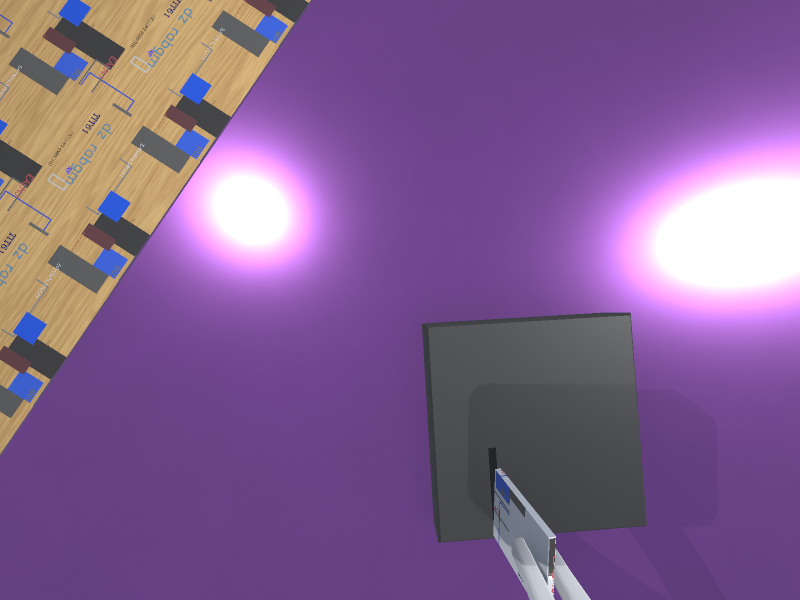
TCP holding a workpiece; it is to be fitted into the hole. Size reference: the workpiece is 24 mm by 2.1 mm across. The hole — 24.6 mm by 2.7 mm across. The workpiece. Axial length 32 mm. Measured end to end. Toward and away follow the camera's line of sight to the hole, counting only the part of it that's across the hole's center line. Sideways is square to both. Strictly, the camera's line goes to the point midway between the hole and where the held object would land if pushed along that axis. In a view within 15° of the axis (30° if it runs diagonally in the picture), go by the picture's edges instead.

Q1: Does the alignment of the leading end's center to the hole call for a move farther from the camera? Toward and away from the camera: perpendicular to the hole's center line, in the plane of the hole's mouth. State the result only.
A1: No

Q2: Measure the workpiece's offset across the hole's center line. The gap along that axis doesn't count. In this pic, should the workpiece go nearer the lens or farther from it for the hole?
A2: Nearer

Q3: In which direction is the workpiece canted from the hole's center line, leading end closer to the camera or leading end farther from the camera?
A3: Closer

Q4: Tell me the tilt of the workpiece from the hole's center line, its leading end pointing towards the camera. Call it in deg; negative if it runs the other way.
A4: 11

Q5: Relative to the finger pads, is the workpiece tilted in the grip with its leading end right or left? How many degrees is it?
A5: Left, 9°

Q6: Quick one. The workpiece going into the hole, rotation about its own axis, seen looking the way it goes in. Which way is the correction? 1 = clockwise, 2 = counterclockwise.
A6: 2

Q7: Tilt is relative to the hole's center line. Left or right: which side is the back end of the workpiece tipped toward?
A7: Right

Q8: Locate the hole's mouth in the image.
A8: x=494, y=483

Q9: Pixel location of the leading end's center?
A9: x=496, y=501

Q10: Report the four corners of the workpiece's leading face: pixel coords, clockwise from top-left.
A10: x=494, y=468, x=500, y=468, x=498, y=533, x=493, y=534

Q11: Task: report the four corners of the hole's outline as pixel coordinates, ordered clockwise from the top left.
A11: x=488, y=448, x=495, y=447, x=500, y=518, x=492, y=519

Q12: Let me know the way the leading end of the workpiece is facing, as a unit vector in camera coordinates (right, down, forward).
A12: [-0.19, -0.10, 0.98]

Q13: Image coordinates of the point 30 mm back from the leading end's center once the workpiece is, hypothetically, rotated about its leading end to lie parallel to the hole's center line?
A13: x=529, y=561

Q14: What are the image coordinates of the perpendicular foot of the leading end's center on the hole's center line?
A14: x=496, y=487

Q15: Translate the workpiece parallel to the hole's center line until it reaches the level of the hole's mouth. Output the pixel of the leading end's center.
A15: x=494, y=497

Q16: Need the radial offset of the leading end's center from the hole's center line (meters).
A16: 0.0048 m
